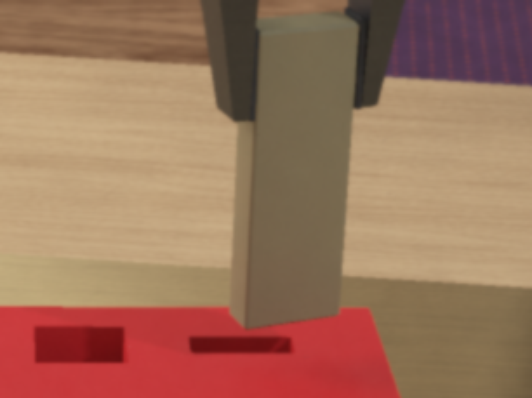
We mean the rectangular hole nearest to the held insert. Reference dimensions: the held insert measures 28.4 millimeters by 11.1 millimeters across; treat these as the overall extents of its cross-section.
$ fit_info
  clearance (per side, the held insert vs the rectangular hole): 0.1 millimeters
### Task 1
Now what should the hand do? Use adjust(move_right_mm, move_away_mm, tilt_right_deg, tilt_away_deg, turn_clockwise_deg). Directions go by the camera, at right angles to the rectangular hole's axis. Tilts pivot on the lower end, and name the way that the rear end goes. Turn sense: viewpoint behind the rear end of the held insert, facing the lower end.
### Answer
adjust(-11.2, 6.0, 0, 2, 19)
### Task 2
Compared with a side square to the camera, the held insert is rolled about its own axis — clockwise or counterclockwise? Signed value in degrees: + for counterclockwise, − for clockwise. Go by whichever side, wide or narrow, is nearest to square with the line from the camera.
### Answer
26
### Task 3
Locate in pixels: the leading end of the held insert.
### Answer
[284, 316]
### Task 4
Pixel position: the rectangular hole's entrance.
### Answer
[241, 344]
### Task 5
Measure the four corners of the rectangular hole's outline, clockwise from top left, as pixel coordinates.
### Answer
[187, 336], [291, 336], [295, 353], [190, 353]
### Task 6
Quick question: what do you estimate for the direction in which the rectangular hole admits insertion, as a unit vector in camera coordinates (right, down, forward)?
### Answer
[-0.06, 0.88, 0.47]
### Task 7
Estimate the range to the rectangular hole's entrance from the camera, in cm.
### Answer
66.0 cm
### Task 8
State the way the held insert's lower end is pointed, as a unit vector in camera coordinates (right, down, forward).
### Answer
[-0.07, 0.87, 0.50]
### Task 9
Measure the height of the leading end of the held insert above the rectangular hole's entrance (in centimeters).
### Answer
1.17 cm
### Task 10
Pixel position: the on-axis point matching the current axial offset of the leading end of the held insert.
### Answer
[243, 305]
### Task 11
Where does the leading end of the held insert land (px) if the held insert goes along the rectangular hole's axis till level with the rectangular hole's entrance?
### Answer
[282, 355]
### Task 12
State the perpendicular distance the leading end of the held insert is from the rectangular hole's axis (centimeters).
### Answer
1.28 cm
